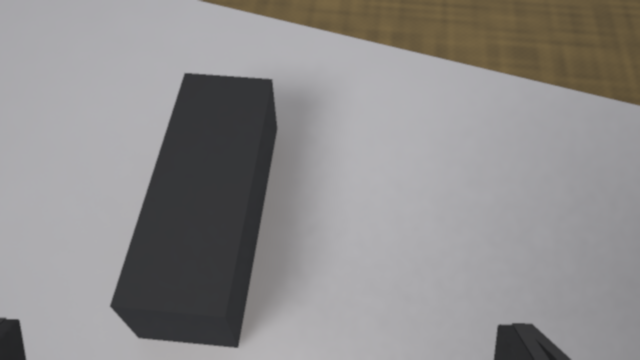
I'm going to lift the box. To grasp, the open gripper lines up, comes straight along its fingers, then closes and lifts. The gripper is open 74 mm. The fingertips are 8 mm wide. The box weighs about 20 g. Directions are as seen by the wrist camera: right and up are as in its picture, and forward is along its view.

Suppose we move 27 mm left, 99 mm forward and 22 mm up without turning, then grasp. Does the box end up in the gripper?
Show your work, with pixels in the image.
Open fingertips: (103, 190) and (321, 192)
Their height above the table: 15 mm
Way in: clear.
The fingers overlap it by 25 mm from their tips.
Width at the pads: 33 mm
Once gripped, the pads press on it head-on.
Weight: about 20 g
Center of mass: (209, 200)
The pads can hold that.
Answer: Yes.
